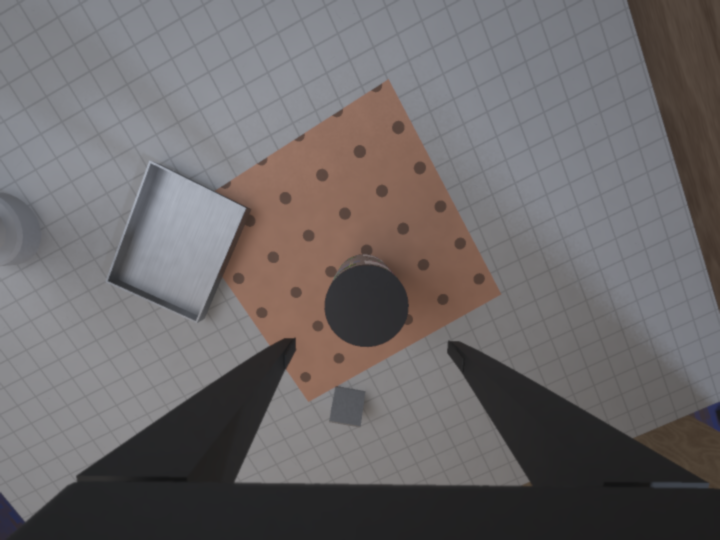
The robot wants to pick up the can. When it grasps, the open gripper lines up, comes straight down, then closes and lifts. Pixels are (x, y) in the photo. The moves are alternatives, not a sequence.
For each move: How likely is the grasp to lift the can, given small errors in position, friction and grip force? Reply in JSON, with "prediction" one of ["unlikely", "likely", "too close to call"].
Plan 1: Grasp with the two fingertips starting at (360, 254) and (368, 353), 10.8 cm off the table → {"prediction": "too close to call"}
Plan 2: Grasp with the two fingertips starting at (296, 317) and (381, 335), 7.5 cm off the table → {"prediction": "unlikely"}
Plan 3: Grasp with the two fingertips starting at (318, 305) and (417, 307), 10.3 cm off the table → {"prediction": "likely"}
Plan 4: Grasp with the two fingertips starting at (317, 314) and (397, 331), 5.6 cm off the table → {"prediction": "unlikely"}
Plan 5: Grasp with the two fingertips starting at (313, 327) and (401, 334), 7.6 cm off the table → {"prediction": "unlikely"}
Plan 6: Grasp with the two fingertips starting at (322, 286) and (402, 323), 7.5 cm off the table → {"prediction": "likely"}
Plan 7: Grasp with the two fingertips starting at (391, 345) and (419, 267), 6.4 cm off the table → {"prediction": "unlikely"}
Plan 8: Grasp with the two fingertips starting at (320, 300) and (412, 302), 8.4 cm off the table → {"prediction": "likely"}
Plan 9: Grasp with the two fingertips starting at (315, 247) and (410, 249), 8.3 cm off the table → {"prediction": "unlikely"}
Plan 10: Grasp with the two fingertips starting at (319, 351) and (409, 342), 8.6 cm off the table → {"prediction": "unlikely"}
